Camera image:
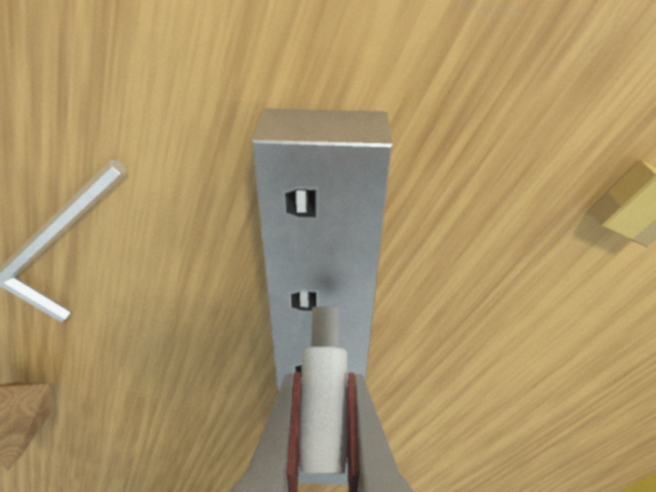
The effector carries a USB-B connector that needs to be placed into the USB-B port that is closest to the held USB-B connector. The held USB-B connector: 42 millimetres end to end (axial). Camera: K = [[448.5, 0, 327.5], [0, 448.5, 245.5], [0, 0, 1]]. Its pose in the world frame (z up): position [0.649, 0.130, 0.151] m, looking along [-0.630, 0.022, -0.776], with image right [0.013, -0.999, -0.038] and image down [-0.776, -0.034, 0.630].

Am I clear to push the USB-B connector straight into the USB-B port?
No. Swing the USB-B connector's rear end 3 degrees left and 22 degrees towards the camera, pivoting on its tip. Shift the USB-B connector 6.5 mm left and 2.9 mm away from the camera. Then push it straight in.
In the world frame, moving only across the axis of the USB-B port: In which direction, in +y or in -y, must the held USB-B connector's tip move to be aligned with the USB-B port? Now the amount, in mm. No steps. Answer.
+y, 6.7 mm
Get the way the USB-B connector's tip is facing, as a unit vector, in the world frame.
[0.37, 0.03, -0.93]
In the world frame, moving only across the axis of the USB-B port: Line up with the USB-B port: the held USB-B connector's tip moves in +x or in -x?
-x
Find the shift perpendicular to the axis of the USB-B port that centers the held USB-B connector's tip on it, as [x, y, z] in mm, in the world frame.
[-2.5, 6.7, 0.0]
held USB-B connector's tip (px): [325, 310]
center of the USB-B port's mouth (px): [303, 301]
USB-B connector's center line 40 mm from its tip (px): [323, 465]
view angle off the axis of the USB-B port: 46 degrees
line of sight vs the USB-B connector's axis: 69 degrees
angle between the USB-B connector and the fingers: 22 degrees
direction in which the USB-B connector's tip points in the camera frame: [0.01, -0.87, 0.49]
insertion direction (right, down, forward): [0.04, -0.63, 0.78]
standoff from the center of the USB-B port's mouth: 5.8 mm
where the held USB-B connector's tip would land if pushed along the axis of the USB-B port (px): [326, 296]
